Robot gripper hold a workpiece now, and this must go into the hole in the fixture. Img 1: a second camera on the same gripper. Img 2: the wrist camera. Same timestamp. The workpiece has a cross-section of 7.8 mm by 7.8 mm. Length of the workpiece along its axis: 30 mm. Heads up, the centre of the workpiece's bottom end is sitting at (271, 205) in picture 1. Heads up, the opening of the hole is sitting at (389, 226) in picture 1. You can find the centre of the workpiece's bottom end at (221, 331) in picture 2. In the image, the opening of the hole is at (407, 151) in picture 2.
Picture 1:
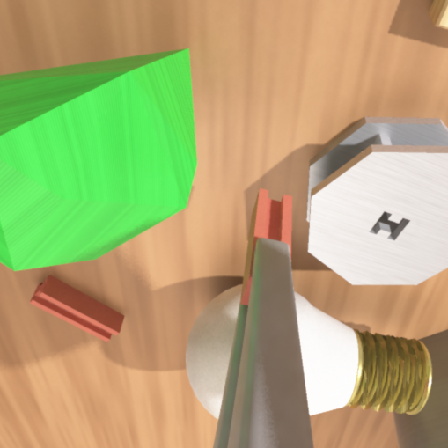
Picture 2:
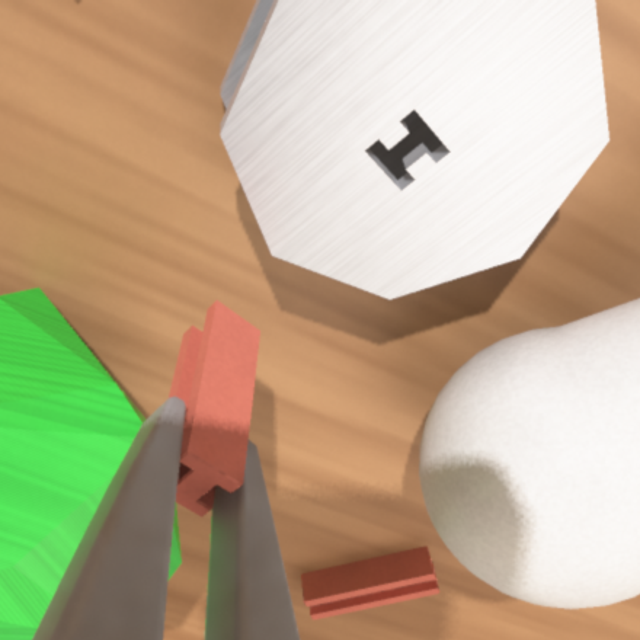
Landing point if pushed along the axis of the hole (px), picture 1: (272, 185)
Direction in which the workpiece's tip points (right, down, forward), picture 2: [0.07, -0.64, 0.76]
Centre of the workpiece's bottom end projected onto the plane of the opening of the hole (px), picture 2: (222, 299)
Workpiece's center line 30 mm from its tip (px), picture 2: (195, 485)
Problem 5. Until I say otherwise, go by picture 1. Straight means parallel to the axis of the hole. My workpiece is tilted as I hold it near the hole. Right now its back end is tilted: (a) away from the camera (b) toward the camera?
b
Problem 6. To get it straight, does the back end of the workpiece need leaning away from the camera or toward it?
Away from the camera
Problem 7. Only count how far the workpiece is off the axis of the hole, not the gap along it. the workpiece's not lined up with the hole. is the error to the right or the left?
to the left
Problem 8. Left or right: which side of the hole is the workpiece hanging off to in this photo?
left
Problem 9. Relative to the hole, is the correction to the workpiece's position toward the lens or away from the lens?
Away from the lens
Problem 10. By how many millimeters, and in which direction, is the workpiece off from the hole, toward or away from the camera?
18 mm toward the camera
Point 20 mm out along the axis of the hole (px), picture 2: (437, 229)
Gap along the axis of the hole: 8 mm
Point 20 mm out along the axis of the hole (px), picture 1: (402, 282)
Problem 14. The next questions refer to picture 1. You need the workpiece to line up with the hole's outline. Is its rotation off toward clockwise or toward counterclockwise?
It's off toward counterclockwise.
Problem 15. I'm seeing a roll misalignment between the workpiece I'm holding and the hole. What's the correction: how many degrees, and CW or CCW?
7.3° CW
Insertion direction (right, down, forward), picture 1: [-0.02, -0.69, 0.73]
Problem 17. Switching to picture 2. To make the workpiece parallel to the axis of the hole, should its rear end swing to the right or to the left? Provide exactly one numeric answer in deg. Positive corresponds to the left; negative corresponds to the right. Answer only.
-5.4
